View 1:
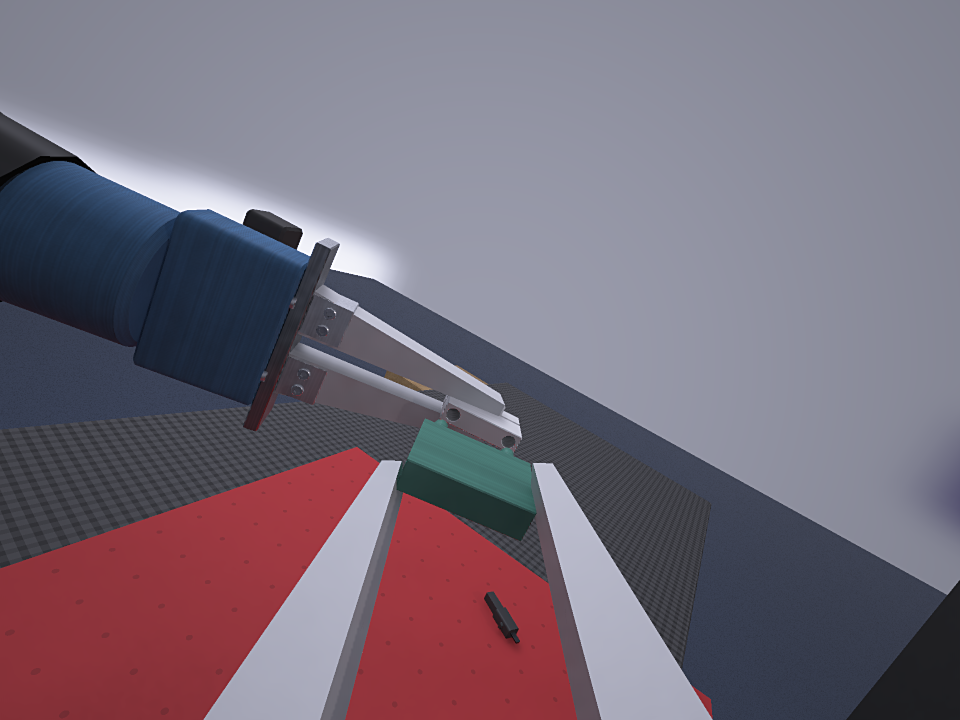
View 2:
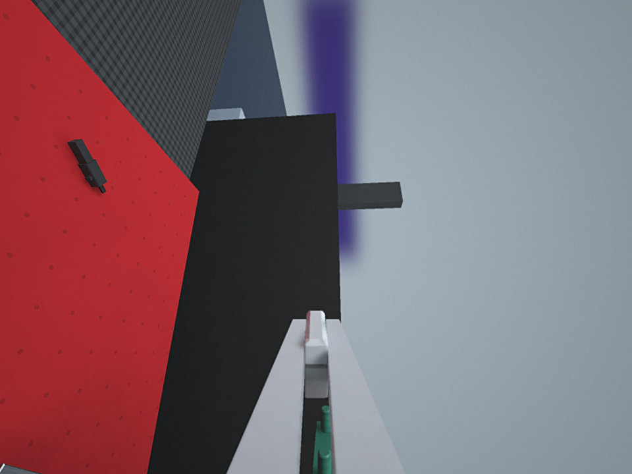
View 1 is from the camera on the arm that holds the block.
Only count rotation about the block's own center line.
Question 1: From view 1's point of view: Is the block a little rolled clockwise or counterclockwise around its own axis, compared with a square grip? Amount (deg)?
clockwise, 22°
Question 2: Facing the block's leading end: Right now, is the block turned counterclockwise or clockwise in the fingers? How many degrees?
counterclockwise, 22°
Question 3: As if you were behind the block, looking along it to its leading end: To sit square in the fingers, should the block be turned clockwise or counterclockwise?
counterclockwise
